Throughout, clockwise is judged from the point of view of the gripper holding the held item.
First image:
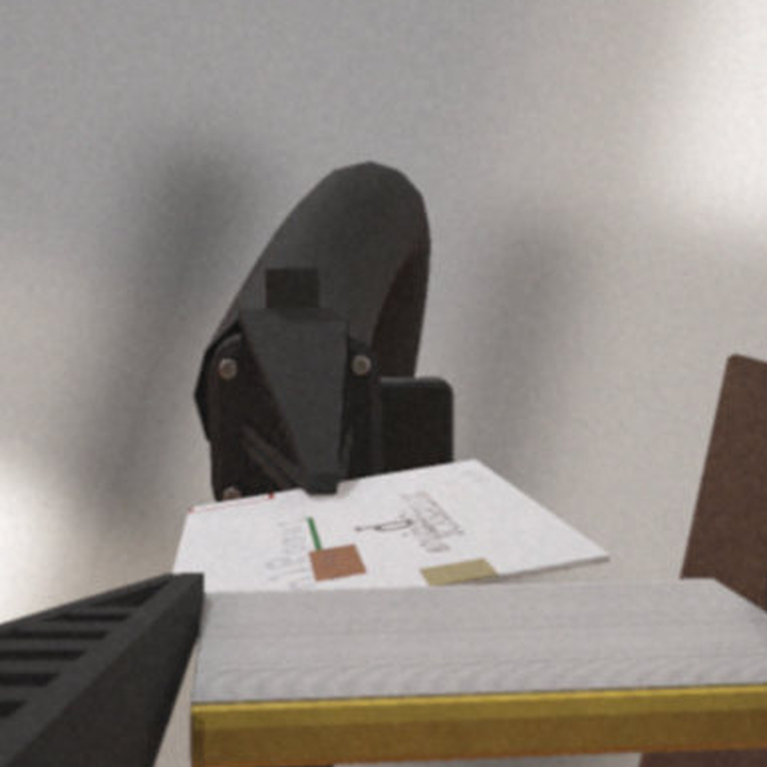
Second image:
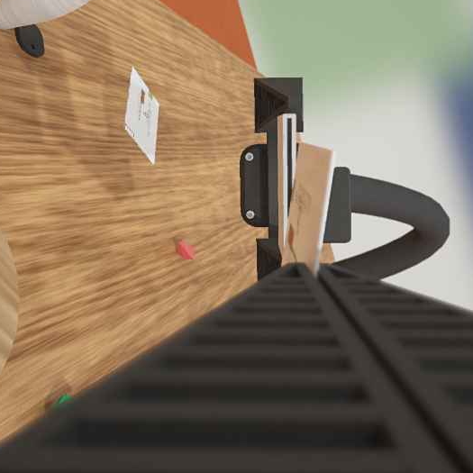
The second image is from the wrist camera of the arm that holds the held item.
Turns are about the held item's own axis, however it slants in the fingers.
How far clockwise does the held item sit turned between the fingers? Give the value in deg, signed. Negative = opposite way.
+7
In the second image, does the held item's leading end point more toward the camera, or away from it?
away
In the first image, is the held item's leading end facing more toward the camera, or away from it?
toward
